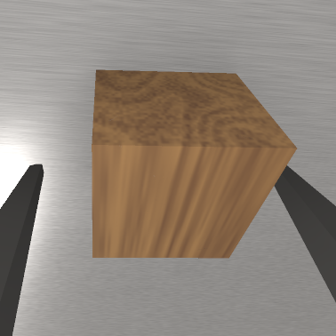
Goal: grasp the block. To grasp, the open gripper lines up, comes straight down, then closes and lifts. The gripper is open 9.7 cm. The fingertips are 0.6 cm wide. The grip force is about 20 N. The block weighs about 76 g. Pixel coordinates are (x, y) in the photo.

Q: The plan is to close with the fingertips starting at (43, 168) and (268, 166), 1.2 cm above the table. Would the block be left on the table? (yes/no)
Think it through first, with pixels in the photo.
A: Way in: clear.
The fingers overlap it by 3.0 cm from their tips.
Width at the pads: 5.2 cm
Once gripped, the pads press on it head-on.
Weight: about 76 g
Center of mass: (163, 165), 1.0 cm horizontally from the middle of where it's gripped
The pads can hold that.
Answer: no
